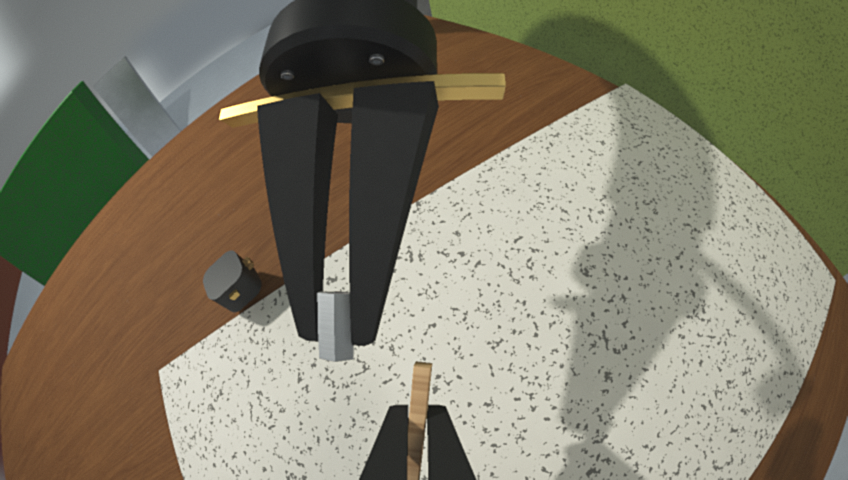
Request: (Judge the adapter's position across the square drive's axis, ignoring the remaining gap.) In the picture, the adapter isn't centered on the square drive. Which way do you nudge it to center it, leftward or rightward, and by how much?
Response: Rightward, 31 mm

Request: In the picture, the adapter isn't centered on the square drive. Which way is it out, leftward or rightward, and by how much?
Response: Leftward, 31 mm

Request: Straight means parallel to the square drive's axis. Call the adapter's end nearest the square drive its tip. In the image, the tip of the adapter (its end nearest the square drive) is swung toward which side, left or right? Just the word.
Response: right
